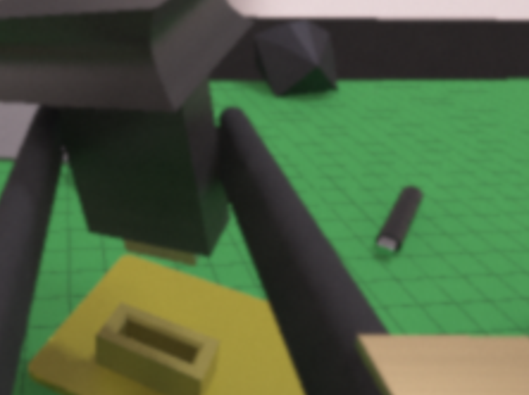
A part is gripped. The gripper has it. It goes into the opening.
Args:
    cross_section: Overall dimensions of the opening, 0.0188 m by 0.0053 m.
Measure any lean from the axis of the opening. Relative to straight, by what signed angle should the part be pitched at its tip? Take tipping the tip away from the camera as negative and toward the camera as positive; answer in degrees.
+6.0°
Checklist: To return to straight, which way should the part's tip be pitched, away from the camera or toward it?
The tip should be pitched 6.0° toward the camera.
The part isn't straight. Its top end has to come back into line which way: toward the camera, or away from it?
away
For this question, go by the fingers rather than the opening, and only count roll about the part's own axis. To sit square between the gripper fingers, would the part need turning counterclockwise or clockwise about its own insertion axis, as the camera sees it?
Counterclockwise
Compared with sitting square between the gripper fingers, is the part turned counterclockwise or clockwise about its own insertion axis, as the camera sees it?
Clockwise
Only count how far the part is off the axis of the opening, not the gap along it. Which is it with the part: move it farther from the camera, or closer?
Move it closer to the camera, 3.8 mm.
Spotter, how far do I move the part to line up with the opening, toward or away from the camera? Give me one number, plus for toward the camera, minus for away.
+3.8 mm
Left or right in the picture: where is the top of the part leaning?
Left
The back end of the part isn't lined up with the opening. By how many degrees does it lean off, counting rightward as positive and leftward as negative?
-13.0°
